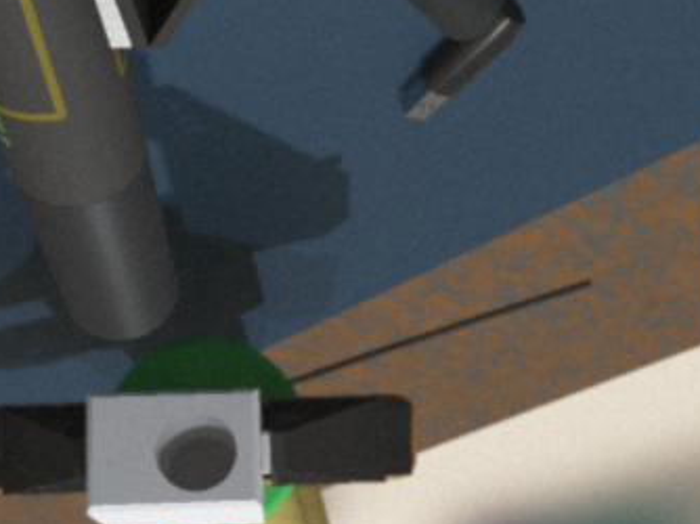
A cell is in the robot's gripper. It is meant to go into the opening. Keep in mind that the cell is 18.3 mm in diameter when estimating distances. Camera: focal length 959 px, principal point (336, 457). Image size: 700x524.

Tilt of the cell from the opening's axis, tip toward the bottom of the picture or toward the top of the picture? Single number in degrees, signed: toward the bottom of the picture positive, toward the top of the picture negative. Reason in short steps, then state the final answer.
Tip at (122, 294)
50 mm back along its center line: (43, 44)
If it were straight, that would be at (52, 136)
The difference has a component of 99.2 px toward the top of the picture
At about 7.86 px/mm, that's 99.2 / 7.86 = 12.6 mm
Its back end leans asin(12.6 / 50) = 15° that way, so its tip points toward the bottom of the picture
=> +15

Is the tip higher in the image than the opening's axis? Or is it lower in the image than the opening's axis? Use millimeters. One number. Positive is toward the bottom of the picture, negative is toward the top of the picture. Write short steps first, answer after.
Tip at (122, 294), opening at (196, 451)
Gap along the axis ≈ 69.7 mm
Pushed straight in, it lands at (170, 400)
Its miss has a component of 50.7 px toward the top of the picture
Scale that way ≈ 4.15 px/mm
Offset = 50.7 / 4.15 = 12.2 mm
=> -12.2

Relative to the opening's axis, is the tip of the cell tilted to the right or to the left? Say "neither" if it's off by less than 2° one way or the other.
right
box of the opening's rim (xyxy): [155, 412, 236, 491]
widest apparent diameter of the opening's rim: 82 px
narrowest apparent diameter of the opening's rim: 79 px
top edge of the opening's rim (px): (197, 412)
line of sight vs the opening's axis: 12°
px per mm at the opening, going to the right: 4.3
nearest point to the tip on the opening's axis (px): (159, 366)
